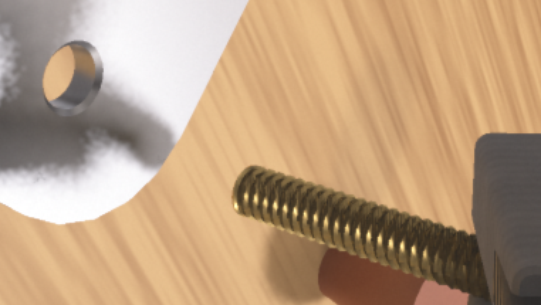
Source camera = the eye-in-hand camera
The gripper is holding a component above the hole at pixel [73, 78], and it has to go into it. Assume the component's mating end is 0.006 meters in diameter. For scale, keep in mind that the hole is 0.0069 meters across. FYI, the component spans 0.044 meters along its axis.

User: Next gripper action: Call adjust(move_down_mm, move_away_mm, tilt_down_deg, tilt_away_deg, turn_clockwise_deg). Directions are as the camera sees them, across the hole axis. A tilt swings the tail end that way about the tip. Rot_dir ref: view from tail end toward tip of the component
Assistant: adjust(-4.8, -21.3, 2, -4, 0)
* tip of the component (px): [247, 189]
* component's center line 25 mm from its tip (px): [443, 254]
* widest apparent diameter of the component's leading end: 52 px
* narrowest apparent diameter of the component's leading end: 30 px
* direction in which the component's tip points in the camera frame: [-0.78, -0.19, 0.59]
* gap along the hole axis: 9.5 mm
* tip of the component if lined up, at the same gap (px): [134, 99]
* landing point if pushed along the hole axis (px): [187, 167]
